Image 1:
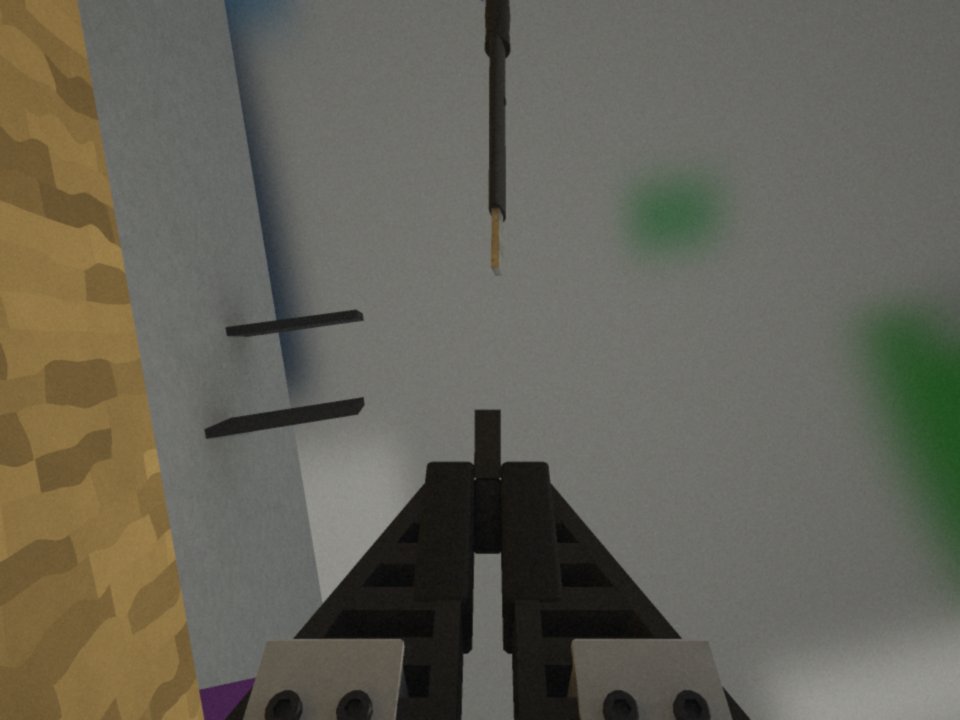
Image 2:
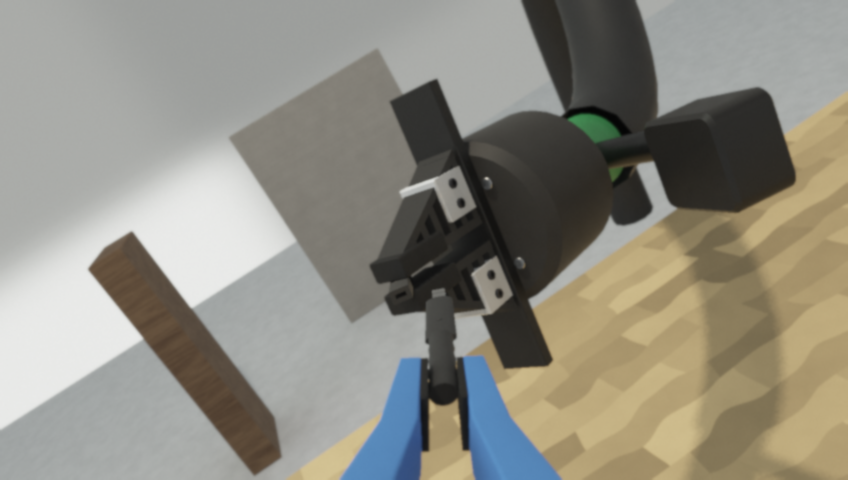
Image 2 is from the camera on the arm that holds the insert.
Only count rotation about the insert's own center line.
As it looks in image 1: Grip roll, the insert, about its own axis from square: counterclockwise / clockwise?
Clockwise
